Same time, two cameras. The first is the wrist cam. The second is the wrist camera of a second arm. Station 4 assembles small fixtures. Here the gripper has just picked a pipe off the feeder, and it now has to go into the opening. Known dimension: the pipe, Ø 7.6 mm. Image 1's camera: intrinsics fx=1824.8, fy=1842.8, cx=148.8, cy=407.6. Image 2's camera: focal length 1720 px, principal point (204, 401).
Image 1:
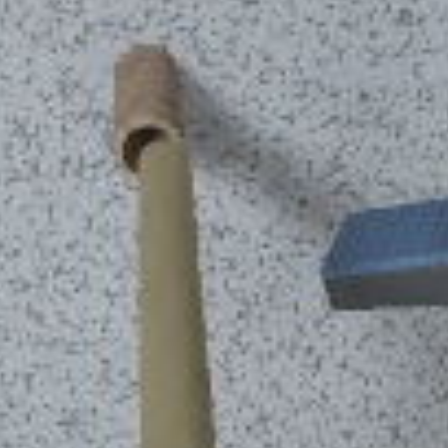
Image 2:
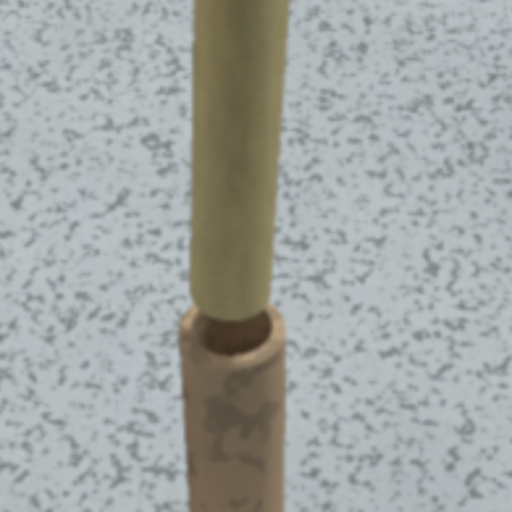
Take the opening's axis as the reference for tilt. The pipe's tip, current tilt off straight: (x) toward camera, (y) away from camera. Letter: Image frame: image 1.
y
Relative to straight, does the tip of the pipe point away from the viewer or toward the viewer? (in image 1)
away
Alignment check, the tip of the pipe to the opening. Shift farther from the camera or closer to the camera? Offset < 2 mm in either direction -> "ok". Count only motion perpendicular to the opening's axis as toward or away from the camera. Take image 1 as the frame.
ok
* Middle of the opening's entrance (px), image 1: (149, 151)
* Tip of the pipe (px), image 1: (164, 165)
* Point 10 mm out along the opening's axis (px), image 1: (149, 178)
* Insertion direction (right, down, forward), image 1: [-0.01, -0.49, 0.87]
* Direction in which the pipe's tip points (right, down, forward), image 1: [-0.01, -0.45, 0.89]
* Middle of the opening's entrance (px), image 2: (231, 326)
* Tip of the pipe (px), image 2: (230, 290)
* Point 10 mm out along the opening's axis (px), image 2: (229, 249)
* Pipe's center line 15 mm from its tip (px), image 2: (235, 166)
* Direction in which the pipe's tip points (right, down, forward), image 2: [-0.02, 0.66, 0.75]
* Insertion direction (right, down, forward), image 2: [0.03, 0.67, 0.74]
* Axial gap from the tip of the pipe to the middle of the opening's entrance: 0.0069 m
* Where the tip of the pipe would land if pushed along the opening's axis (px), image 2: (231, 343)
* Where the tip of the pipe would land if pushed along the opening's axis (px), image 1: (163, 147)
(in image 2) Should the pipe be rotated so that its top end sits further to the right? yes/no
no
